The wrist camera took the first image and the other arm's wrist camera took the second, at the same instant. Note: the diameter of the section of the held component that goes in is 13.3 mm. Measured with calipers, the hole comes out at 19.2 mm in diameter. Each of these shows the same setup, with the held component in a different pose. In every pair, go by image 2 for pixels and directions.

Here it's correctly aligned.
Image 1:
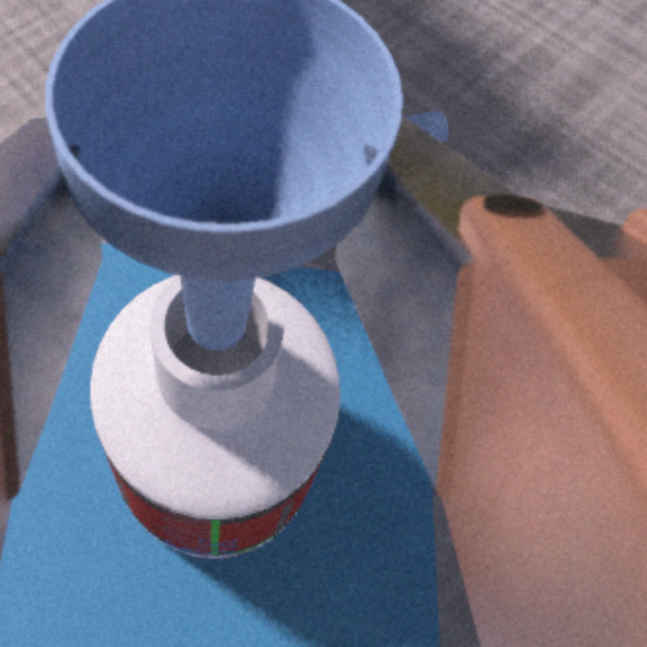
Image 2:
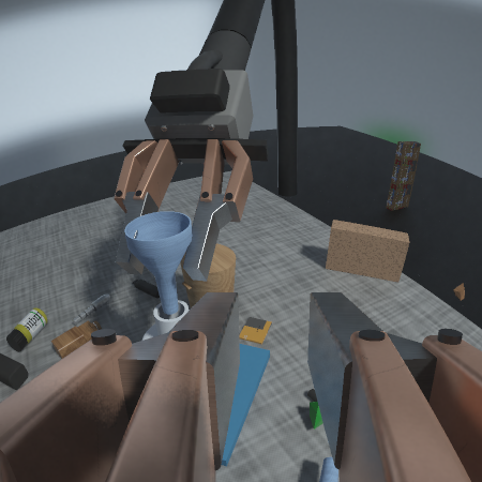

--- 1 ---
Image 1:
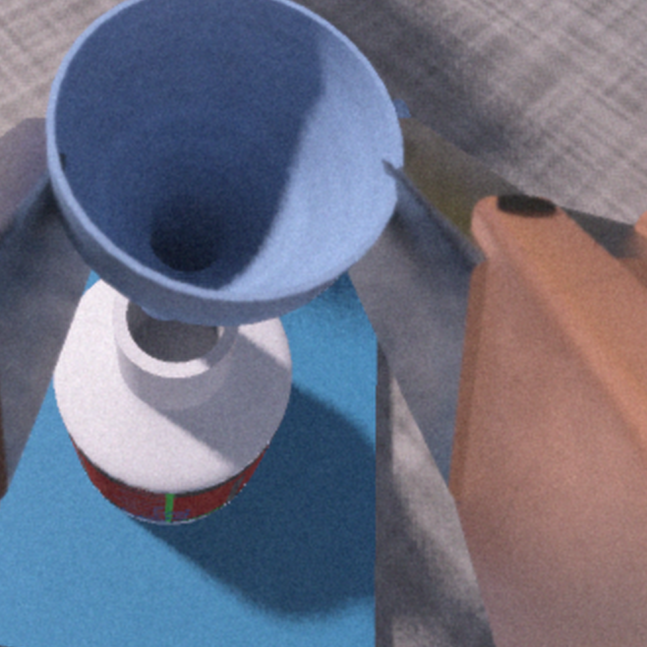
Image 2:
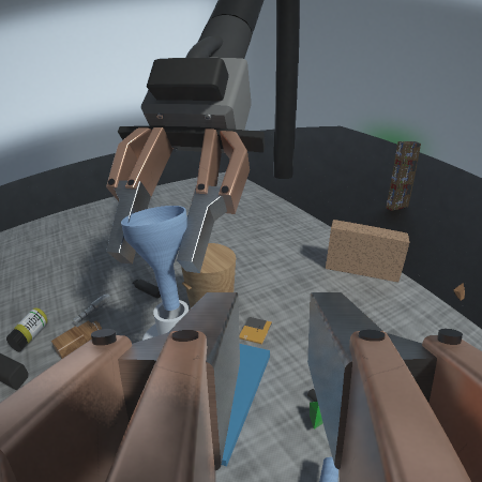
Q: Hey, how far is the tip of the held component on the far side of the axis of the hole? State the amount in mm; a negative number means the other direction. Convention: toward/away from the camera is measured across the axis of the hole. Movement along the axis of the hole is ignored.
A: -3

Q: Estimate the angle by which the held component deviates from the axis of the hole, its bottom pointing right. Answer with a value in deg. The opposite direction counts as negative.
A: 2.8

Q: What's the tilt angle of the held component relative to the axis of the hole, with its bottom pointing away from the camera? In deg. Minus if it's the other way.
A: -8.9

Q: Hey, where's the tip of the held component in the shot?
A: (171,306)
